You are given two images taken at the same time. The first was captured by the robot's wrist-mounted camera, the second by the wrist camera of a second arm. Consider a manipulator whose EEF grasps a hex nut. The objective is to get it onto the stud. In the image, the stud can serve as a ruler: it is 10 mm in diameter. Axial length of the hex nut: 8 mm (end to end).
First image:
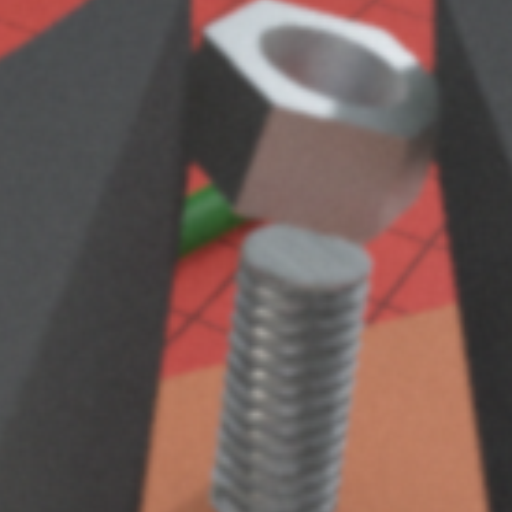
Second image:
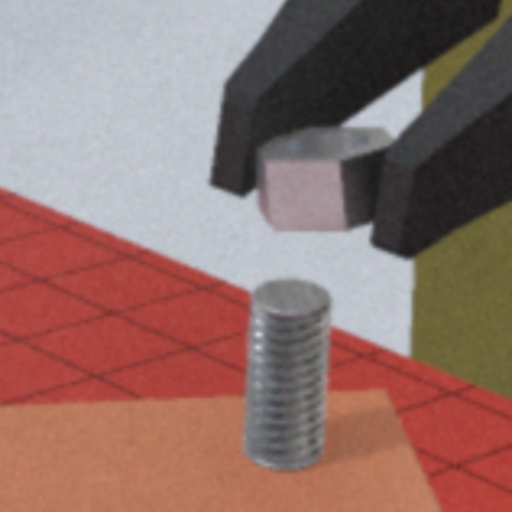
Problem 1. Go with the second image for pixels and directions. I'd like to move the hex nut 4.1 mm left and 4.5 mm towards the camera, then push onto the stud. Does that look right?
No. Tilt the hex nut's tail end 9° right and 9° towards the camera, pivoting on its leading end. Then make that move, and slide it straight on.
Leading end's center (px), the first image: (293, 169)
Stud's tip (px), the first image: (306, 251)
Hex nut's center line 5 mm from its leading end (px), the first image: (316, 108)
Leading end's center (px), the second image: (331, 213)
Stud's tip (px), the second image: (291, 295)
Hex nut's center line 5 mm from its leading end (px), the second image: (327, 172)
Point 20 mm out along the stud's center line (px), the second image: (300, 138)
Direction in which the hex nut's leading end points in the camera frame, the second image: [0.10, 0.98, 0.17]
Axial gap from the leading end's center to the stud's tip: 8.8 mm
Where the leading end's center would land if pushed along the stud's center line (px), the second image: (327, 281)
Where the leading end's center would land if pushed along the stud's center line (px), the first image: (277, 285)

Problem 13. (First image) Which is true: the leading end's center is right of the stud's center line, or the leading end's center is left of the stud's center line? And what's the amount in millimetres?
Left, 1.7 mm

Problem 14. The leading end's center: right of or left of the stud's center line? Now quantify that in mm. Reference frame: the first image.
Left, 1.7 mm
